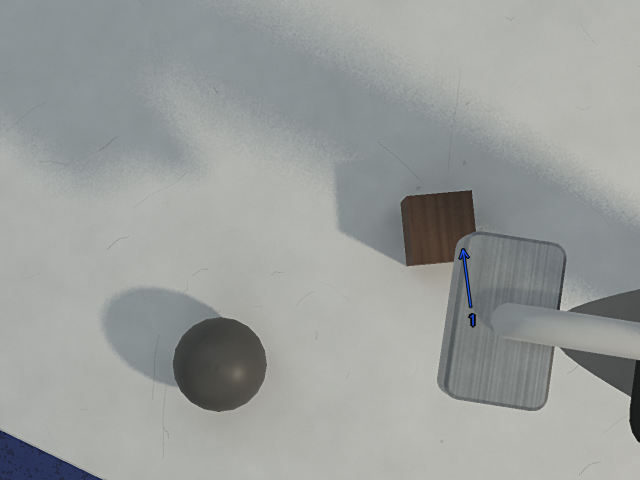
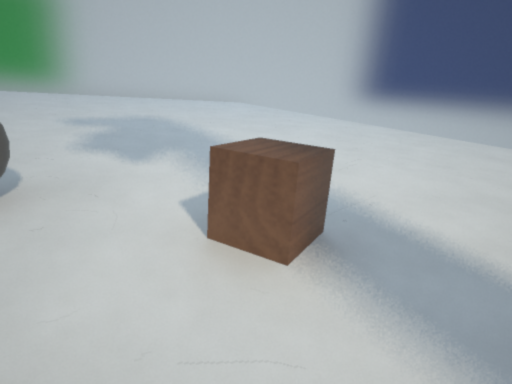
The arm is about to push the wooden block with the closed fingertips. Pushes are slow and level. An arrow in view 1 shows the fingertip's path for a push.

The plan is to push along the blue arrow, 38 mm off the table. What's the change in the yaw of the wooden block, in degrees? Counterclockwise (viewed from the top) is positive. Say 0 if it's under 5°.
19
